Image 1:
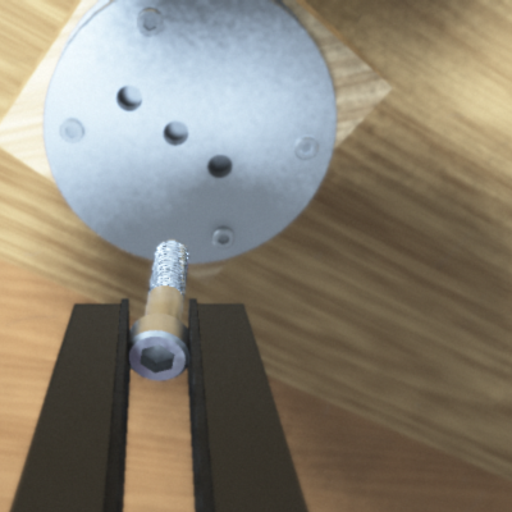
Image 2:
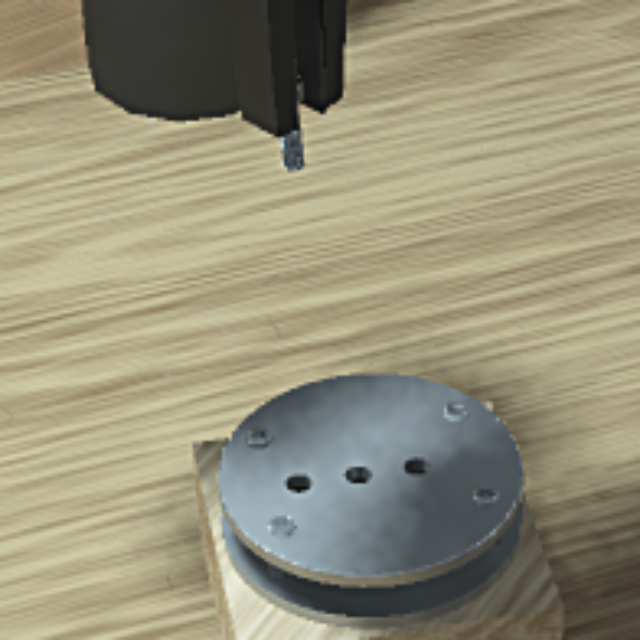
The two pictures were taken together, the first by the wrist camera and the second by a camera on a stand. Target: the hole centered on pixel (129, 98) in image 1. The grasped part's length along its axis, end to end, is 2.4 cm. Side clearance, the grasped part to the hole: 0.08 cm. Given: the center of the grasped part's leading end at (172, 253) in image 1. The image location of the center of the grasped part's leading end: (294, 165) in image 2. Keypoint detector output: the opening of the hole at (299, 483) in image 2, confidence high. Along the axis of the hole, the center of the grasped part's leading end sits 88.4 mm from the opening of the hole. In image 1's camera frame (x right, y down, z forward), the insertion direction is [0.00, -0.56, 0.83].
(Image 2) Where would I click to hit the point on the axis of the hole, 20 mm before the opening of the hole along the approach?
(295, 422)

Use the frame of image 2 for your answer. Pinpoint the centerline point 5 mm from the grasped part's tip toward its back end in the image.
(292, 148)

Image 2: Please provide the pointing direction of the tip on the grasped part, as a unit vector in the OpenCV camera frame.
[-0.05, 0.66, 0.75]

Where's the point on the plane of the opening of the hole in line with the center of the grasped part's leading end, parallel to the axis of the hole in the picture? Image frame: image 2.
(309, 454)

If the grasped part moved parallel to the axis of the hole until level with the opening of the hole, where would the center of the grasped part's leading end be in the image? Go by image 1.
(167, 77)

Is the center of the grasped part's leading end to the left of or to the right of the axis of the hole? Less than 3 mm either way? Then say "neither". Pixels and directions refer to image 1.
right

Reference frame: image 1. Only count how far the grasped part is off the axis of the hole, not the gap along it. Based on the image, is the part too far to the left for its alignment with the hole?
No

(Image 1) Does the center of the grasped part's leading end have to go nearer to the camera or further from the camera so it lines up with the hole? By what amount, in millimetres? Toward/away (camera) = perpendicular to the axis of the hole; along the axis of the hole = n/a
further, 5.8 mm

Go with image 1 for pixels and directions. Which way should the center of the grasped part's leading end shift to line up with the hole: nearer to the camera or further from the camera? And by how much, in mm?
further, 5.8 mm

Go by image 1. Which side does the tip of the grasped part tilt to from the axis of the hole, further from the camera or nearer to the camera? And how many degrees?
nearer, 2 degrees

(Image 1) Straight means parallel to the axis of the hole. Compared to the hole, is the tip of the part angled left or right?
Right.

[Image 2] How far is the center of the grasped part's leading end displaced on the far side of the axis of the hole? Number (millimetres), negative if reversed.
10.4

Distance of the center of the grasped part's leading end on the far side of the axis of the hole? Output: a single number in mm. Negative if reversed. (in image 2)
10.4
